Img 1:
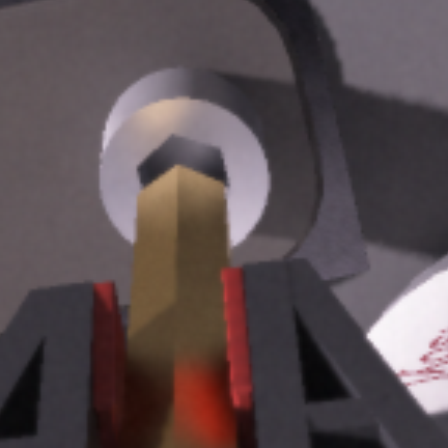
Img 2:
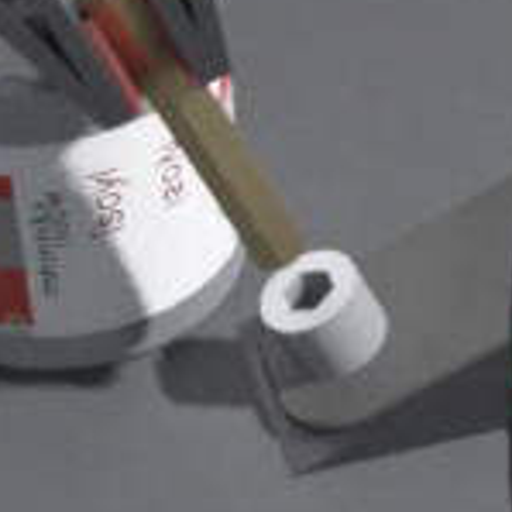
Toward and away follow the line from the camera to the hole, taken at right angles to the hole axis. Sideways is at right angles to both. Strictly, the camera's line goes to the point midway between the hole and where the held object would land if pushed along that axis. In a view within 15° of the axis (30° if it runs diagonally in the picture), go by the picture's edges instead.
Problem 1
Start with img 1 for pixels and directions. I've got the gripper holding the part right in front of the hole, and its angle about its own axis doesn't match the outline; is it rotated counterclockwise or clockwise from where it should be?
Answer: It's rotated 6° clockwise from where it should be.
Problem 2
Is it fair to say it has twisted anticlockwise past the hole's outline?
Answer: No
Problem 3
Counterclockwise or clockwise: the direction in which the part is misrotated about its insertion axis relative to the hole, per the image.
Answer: clockwise
